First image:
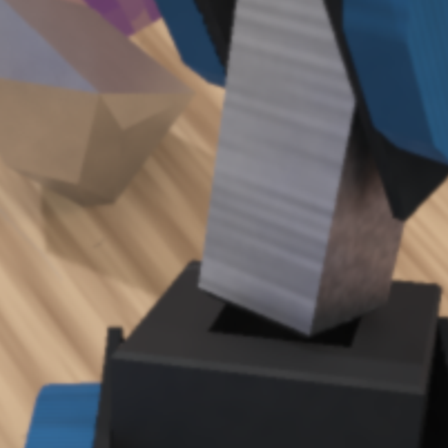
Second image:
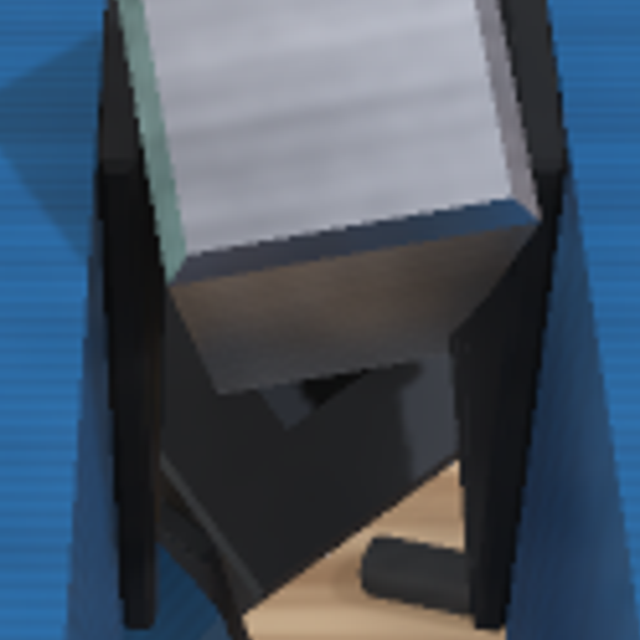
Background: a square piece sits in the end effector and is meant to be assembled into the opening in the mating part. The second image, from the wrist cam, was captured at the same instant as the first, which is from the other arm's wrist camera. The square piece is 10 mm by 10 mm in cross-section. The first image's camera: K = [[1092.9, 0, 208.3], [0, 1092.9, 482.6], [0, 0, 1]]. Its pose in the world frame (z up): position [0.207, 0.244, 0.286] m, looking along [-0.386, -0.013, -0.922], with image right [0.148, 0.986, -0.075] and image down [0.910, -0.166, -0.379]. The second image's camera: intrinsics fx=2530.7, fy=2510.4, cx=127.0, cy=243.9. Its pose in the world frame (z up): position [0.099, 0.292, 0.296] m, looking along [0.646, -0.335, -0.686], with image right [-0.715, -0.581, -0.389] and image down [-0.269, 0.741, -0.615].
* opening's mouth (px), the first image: (290, 314)
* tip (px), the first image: (291, 304)
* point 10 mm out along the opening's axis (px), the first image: (299, 178)
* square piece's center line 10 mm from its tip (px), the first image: (316, 169)
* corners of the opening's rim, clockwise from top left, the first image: (237, 285), (368, 298), (351, 348), (206, 332)
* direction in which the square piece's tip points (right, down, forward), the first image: [-0.13, 0.85, 0.51]
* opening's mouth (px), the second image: (311, 269)
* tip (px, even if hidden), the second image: (311, 265)
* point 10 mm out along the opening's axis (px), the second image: (334, 224)
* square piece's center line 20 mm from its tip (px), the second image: (314, 201)
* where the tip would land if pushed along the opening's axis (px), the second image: (309, 269)
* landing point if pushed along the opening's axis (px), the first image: (291, 314)
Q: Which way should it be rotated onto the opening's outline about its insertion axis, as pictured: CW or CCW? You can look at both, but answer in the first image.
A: CCW
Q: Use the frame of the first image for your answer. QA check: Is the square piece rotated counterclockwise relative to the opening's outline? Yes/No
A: No
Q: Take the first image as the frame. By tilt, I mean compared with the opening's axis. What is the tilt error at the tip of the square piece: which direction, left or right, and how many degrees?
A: Left, 6.5°
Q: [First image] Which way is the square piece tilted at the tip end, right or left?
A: Left
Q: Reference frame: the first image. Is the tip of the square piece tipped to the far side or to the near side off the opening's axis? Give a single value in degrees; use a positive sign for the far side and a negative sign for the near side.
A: 0.7
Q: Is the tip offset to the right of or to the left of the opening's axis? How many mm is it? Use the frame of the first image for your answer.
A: 0 mm
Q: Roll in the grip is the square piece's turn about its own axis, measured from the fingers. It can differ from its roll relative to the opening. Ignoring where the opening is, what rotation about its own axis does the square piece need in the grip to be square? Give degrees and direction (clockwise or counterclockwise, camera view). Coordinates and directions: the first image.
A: 10.0° clockwise
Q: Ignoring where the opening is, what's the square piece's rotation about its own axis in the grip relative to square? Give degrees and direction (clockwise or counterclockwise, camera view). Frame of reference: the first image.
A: 10.0° counterclockwise
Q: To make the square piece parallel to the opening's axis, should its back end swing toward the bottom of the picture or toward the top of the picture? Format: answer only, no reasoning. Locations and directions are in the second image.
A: up
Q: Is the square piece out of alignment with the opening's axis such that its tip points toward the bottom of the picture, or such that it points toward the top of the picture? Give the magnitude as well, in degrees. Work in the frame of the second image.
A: 4.1° up
